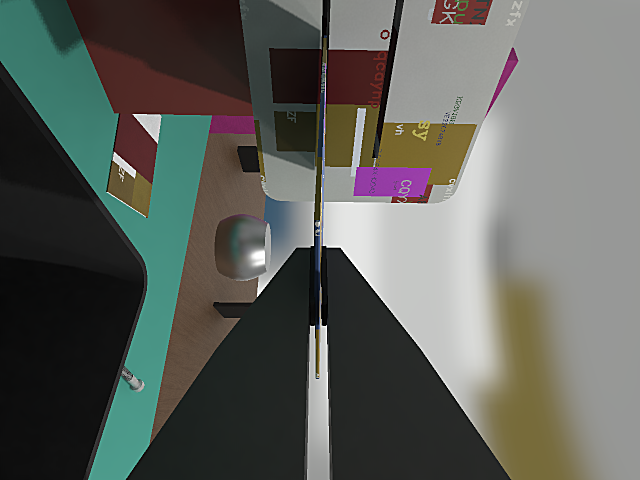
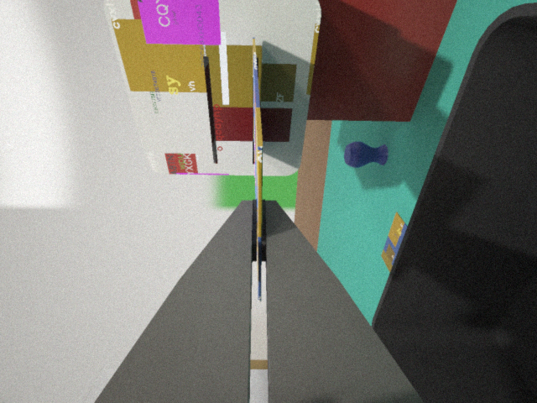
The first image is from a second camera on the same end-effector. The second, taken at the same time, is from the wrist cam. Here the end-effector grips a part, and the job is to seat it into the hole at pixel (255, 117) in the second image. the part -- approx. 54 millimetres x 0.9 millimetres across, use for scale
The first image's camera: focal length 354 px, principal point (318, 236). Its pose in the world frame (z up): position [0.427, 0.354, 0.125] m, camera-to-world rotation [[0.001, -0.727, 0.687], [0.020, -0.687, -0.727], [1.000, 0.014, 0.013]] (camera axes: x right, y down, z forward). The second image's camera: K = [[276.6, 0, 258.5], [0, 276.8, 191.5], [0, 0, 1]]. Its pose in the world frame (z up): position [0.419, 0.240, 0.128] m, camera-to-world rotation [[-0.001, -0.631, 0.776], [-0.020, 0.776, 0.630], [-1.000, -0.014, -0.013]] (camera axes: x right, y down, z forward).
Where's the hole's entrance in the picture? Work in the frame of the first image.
(323, 90)
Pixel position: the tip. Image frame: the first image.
(324, 116)
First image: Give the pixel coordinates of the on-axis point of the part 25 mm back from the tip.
(323, 153)
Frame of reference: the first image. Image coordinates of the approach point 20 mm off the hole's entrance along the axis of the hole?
(324, 118)
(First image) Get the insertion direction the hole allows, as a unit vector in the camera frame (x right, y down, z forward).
[0.00, -0.73, 0.69]
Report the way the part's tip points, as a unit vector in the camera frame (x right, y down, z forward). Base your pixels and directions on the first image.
[0.03, -0.71, 0.70]
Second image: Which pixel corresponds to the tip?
(254, 101)
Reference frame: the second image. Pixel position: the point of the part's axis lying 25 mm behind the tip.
(255, 125)
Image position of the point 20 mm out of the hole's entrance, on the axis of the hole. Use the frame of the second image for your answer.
(254, 136)
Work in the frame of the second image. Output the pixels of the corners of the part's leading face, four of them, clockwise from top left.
(252, 40), (254, 40), (255, 147), (254, 147)
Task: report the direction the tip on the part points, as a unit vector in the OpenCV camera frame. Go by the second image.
[-0.03, -0.65, 0.76]
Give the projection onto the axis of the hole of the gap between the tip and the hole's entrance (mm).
1.7
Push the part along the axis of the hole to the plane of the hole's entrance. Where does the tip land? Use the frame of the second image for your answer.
(254, 99)
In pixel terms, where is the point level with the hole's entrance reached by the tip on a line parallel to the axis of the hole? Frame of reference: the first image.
(324, 114)
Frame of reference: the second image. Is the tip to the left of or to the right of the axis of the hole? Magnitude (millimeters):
0.6 mm left
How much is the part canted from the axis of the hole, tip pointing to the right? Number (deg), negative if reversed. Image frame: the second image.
-2
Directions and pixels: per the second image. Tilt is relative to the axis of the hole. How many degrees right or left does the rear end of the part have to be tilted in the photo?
2° left.
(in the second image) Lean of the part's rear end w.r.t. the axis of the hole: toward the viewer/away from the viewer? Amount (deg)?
1 deg away
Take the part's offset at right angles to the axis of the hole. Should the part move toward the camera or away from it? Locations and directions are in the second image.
away
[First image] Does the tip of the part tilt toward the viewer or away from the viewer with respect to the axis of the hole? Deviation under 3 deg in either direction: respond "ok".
ok
